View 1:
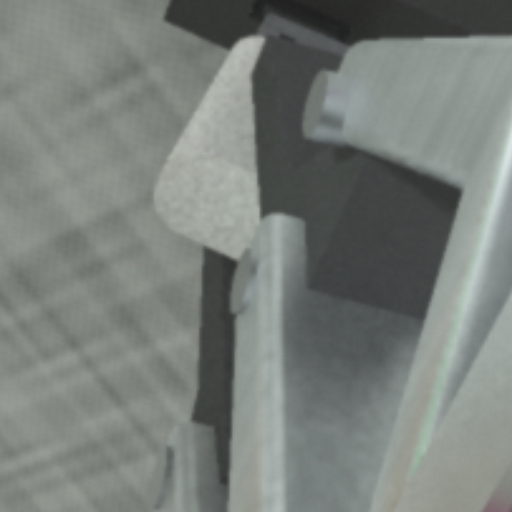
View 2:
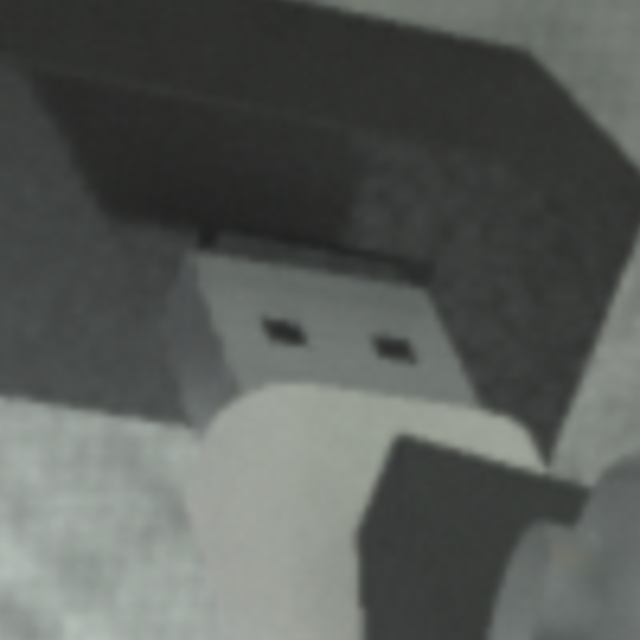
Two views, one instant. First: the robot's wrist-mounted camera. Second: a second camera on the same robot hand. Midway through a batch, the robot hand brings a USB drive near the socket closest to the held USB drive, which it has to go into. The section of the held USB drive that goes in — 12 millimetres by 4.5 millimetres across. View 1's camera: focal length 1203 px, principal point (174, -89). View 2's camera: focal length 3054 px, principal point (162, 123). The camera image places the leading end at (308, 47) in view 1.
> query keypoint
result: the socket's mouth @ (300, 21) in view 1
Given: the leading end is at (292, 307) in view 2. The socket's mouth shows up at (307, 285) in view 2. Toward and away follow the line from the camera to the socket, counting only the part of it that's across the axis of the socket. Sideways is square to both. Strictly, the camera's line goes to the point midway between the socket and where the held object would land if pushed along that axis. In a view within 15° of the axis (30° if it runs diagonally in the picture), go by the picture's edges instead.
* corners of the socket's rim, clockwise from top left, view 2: (204, 218), (438, 263), (406, 350), (173, 308)
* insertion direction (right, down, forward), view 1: [0.30, -0.38, 0.88]

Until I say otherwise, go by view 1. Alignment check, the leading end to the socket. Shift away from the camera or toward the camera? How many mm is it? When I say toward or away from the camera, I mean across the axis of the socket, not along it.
0 mm

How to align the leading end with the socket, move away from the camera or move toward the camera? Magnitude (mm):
0 mm
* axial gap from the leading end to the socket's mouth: 4 mm
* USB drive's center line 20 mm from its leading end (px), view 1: (280, 115)

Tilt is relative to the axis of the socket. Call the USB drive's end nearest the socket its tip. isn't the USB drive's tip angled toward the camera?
no

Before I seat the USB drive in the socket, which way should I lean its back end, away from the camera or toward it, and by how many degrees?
Away from the camera, by 9 degrees.
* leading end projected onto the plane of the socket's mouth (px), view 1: (315, 32)
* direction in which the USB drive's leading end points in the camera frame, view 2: [-0.20, -0.53, 0.82]
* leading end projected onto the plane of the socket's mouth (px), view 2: (268, 269)
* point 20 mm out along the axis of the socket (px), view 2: (447, 500)
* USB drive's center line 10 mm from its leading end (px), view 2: (346, 441)

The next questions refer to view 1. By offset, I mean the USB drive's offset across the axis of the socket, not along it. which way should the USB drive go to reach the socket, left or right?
left

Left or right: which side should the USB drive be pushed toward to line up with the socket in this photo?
left

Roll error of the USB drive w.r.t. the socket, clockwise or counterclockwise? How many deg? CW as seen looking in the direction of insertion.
1 degree counterclockwise
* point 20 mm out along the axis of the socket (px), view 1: (260, 107)
